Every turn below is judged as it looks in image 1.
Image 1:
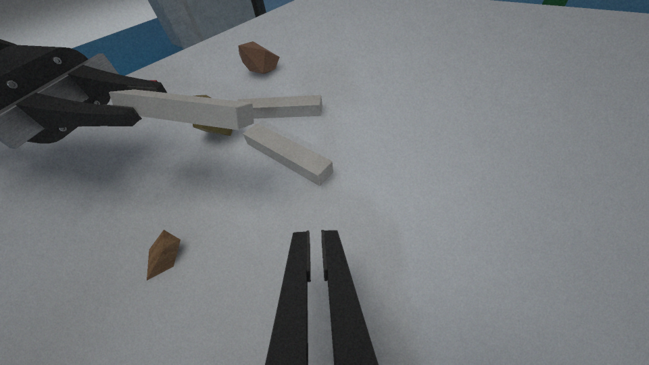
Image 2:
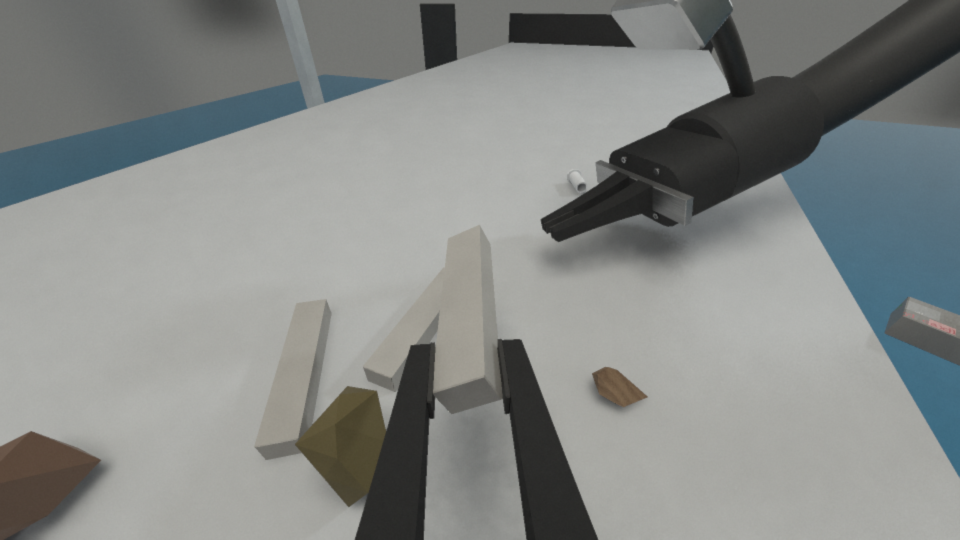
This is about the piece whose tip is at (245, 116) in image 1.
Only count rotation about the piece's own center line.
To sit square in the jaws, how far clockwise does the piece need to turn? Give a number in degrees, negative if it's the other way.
-25
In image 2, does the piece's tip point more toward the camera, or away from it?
Away
